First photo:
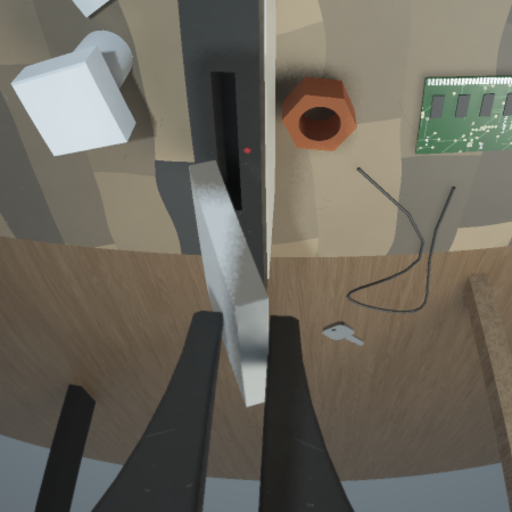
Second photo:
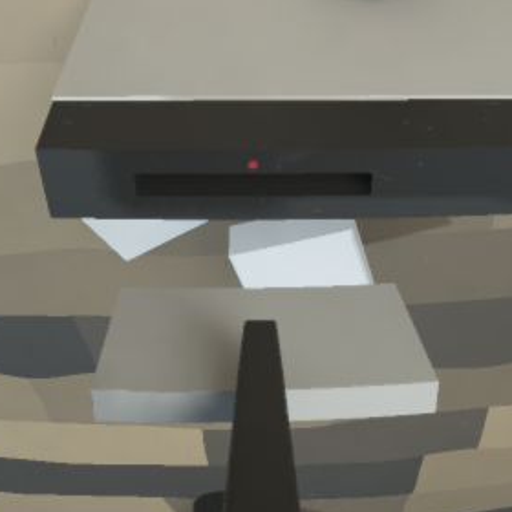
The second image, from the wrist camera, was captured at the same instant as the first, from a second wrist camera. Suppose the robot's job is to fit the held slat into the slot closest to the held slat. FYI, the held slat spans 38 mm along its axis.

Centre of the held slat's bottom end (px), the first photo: (210, 238)
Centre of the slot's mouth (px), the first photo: (227, 148)
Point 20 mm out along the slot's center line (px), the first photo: (218, 192)
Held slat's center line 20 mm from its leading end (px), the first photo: (231, 300)
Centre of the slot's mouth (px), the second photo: (253, 185)
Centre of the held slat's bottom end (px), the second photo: (258, 300)
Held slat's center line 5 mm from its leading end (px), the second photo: (259, 312)
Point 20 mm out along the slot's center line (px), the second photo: (252, 244)
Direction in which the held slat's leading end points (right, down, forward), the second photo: [-0.07, -0.20, 0.98]
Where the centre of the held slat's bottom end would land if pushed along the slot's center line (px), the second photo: (258, 185)
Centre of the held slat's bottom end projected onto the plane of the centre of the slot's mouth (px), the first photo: (227, 151)
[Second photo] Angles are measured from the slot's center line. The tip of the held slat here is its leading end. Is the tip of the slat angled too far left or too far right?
Too far left
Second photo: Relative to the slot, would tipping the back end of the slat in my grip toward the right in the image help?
No
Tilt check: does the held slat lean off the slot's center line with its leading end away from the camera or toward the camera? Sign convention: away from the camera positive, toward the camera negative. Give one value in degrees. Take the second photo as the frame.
21.8
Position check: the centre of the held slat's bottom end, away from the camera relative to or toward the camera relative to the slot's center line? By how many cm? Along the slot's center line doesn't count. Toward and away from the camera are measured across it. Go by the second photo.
0.0 cm
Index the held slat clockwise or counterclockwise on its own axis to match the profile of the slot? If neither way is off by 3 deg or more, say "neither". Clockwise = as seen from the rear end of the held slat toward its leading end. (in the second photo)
neither
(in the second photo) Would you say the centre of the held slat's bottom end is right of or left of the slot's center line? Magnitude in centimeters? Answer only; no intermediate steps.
Right, 0.1 cm
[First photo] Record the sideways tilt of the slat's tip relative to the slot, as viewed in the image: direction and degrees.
Left, 21.7°
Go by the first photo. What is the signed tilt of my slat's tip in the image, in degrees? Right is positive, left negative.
-21.7°
